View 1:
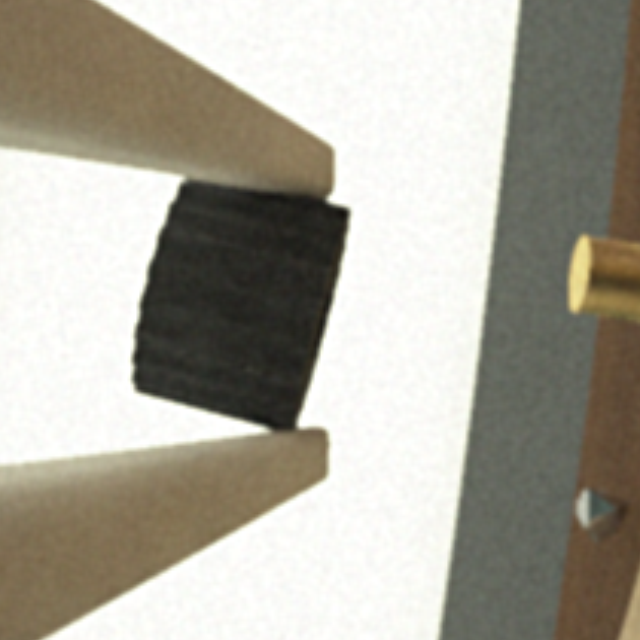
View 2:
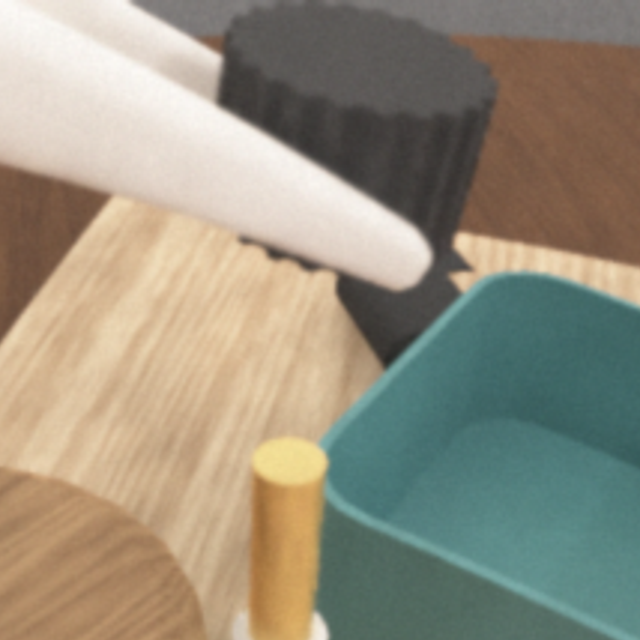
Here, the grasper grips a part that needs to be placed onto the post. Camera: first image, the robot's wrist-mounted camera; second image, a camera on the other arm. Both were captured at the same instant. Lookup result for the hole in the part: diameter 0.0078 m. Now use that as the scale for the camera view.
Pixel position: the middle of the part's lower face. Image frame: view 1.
(323, 321)
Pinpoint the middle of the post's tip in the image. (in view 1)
(579, 273)
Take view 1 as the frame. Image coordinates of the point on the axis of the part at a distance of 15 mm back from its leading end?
(180, 284)
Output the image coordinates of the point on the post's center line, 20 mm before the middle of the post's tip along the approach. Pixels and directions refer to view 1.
(380, 245)
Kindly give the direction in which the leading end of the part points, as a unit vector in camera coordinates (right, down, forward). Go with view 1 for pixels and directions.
[0.96, 0.25, -0.09]
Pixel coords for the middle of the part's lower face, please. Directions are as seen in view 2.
(331, 206)
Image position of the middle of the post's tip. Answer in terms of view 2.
(289, 460)
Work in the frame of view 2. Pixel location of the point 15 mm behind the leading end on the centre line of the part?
(360, 67)
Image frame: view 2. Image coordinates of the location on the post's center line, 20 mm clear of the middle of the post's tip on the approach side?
(297, 289)
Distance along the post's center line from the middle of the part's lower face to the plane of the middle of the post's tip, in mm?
24.3 mm
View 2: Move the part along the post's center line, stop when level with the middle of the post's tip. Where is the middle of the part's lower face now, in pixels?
(319, 411)
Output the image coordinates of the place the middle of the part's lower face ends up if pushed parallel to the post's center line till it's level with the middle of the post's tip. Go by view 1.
(558, 354)
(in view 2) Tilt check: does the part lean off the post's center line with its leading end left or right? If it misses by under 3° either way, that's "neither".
Left
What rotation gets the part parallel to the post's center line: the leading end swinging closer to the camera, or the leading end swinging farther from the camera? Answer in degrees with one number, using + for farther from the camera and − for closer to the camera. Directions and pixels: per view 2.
-6
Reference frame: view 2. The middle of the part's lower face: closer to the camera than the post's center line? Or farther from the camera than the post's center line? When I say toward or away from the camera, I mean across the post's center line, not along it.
Farther
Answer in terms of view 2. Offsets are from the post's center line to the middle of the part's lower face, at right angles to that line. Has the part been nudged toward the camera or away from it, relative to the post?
Away from it
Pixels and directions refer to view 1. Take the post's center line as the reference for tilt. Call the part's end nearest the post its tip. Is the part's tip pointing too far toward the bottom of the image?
Yes
